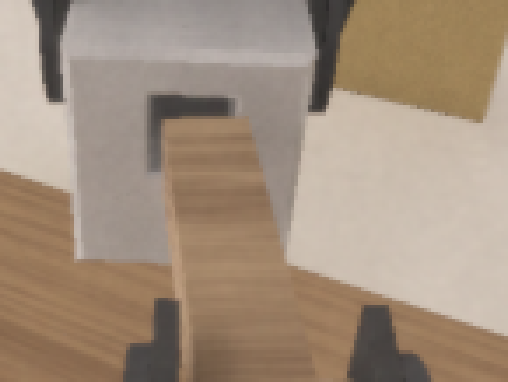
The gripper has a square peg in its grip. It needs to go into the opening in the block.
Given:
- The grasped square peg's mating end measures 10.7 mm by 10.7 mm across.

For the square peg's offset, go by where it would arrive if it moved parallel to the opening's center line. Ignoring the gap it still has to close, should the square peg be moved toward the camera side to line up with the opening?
No
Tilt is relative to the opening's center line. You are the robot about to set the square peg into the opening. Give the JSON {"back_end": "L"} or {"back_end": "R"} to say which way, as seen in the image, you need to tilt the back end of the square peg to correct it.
{"back_end": "L"}
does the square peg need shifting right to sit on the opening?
no
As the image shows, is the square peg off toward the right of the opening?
Yes
